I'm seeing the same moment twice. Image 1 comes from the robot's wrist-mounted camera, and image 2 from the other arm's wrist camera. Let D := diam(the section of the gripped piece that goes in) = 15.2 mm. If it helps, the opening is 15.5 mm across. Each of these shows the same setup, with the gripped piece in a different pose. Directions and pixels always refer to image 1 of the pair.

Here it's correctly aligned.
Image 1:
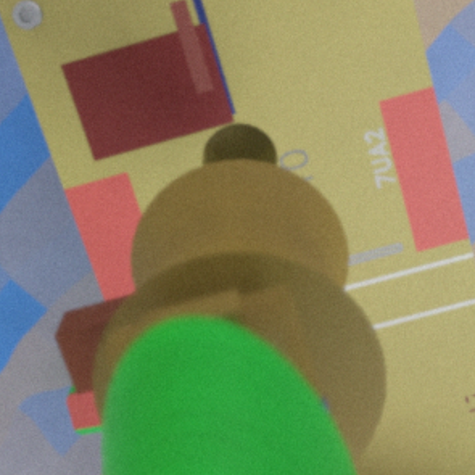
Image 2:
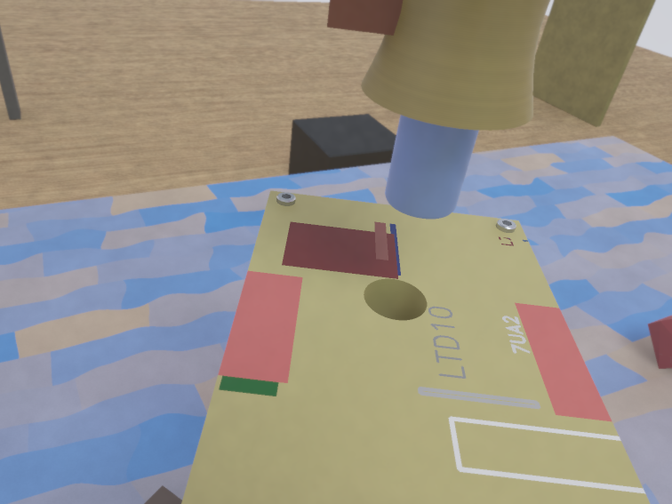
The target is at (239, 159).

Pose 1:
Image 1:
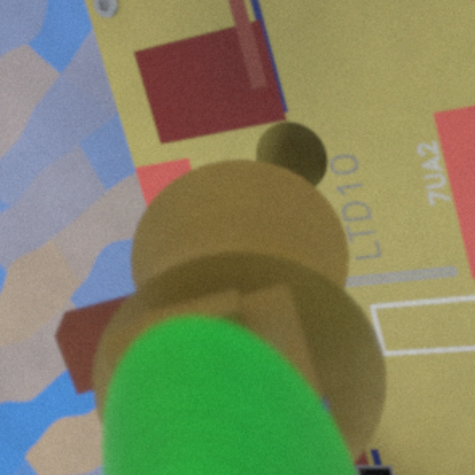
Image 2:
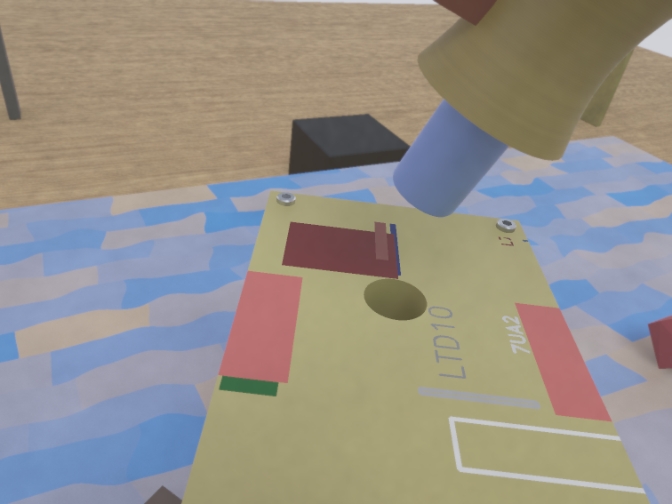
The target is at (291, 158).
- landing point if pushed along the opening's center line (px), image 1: (291, 158)

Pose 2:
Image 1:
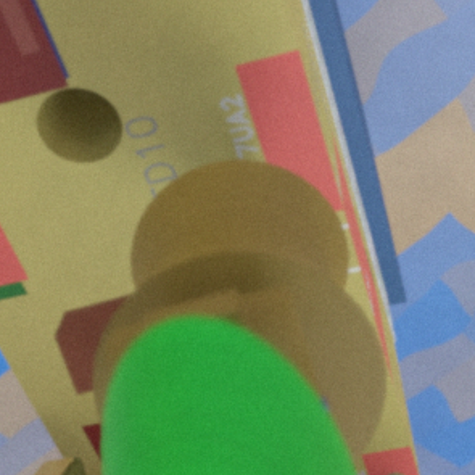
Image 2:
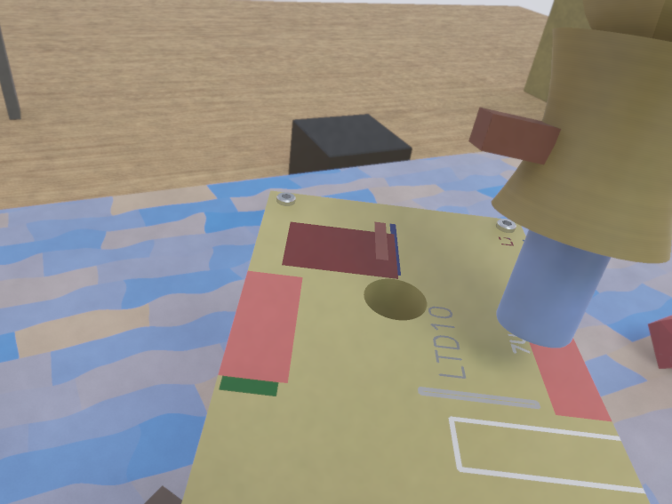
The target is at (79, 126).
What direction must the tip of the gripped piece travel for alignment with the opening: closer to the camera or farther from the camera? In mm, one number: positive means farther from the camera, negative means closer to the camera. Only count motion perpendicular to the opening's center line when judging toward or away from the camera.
-3
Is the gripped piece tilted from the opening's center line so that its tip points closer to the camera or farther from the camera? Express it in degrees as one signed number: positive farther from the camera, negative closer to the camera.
14
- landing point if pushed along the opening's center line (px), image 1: (241, 174)

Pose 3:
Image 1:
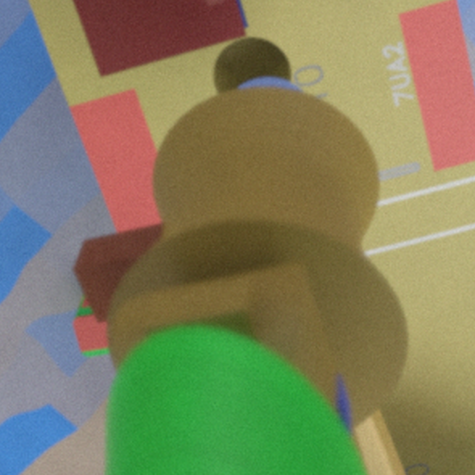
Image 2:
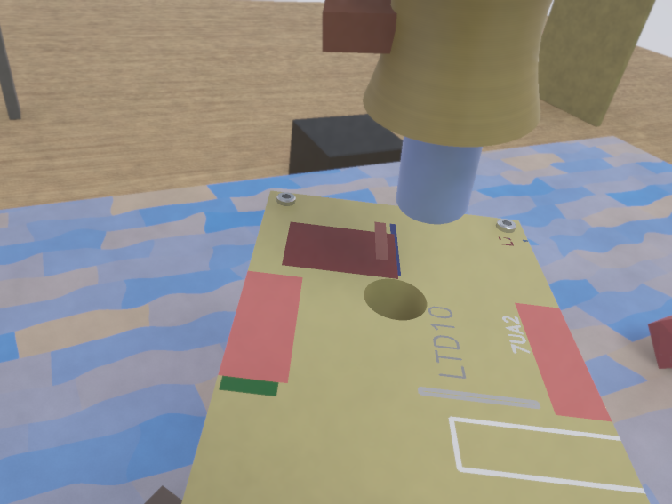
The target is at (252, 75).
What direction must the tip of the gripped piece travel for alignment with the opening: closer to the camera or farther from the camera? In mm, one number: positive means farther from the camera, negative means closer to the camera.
1
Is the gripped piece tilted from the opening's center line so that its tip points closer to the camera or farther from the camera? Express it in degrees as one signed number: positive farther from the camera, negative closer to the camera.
-7
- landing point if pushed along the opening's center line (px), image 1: (264, 71)

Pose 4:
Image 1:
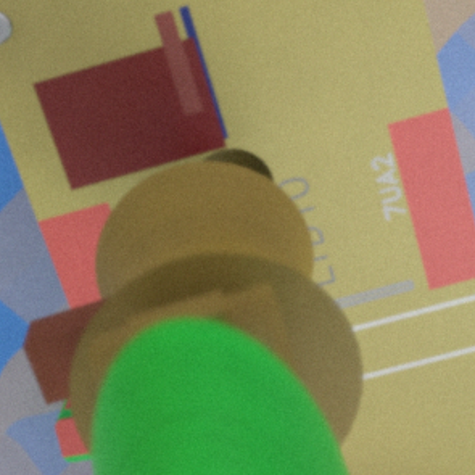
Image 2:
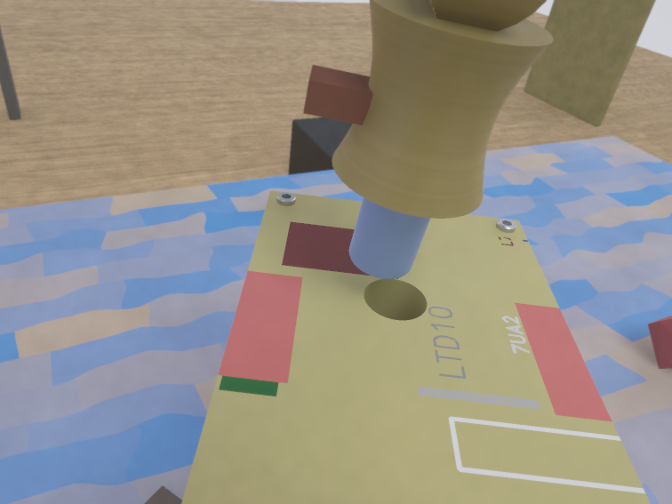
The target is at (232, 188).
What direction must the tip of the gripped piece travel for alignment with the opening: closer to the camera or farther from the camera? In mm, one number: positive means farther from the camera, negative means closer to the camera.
-1
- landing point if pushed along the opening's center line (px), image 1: (202, 190)
